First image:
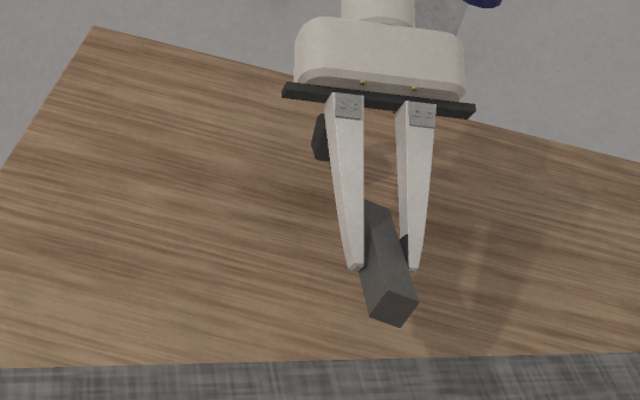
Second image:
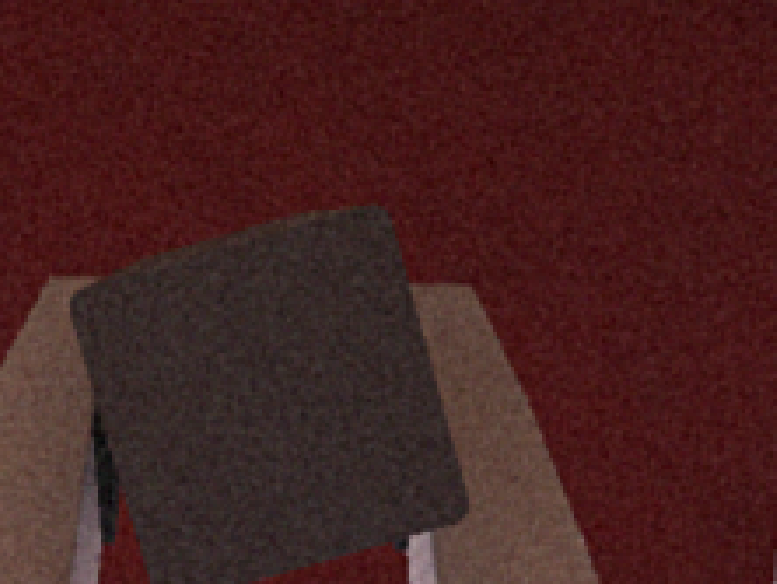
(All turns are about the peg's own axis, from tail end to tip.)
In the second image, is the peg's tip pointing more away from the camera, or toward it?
away
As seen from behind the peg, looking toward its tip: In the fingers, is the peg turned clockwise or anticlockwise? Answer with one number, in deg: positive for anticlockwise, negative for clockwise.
+17
